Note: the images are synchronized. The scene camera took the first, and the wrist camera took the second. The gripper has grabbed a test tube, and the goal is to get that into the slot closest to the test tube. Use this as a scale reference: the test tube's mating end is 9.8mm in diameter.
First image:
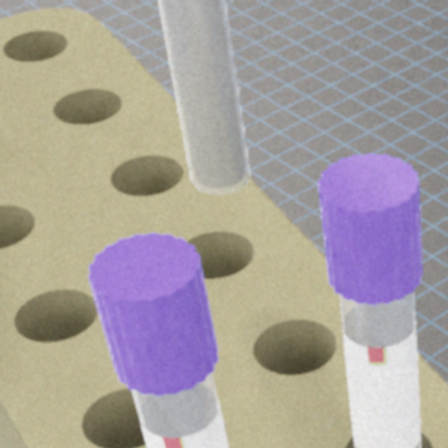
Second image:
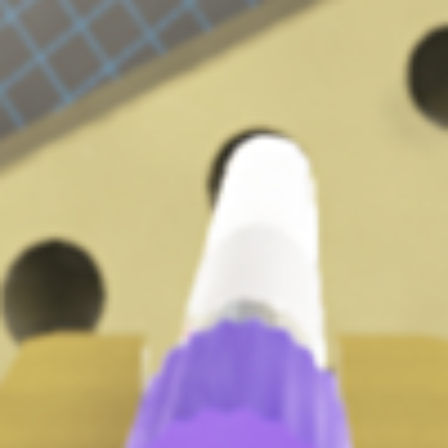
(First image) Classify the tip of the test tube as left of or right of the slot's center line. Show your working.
Tip at (221, 180), slot at (215, 254)
Gap along the axis ≈ 16.0 mm
Pushed straight in, it lands at (234, 256)
Its miss has a component of 18.5 px right
Scale that way ≈ 5.78 px/mm
Offset = 18.5 / 5.78 = 3.2 mm
Final answer: right

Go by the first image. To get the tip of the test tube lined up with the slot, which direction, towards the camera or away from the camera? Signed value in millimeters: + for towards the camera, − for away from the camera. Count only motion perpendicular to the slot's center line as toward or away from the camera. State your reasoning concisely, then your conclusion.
Tip at (221, 180), slot at (215, 254)
Gap along the axis ≈ 16.0 mm
Pushed straight in, it lands at (234, 256)
Its miss has a component of 4.6 px towards the camera
Scale that way ≈ 3.48 px/mm
Offset = 4.6 / 3.48 = 1.3 mm
Final answer: -1.3

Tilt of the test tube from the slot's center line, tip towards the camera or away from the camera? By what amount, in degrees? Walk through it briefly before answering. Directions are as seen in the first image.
Tip at (221, 180)
20 mm back along its center line: (203, 69)
If it were straight, that would be at (202, 72)
The difference has a component of 2.8 px away from the camera
At about 3.31 px/mm, that's 2.8 / 3.31 = 0.8 mm
Its tail end leans asin(0.8 / 20) = 2° that way, so its tip points towards the camera
Final answer: towards, 2 deg

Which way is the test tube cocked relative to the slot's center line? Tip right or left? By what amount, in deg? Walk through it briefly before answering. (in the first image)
Tip at (221, 180)
20 mm back along its center line: (203, 69)
If it were straight, that would be at (202, 72)
The difference has a component of 1.4 px right
At about 6.55 px/mm, that's 1.4 / 6.55 = 0.2 mm
Its tail end leans asin(0.2 / 20) = 1° that way, so its tip points left
Final answer: left, 1 deg
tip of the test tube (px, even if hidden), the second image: (269, 182)
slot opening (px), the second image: (259, 184)
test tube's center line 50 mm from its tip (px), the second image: (255, 311)
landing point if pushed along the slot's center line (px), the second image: (266, 156)
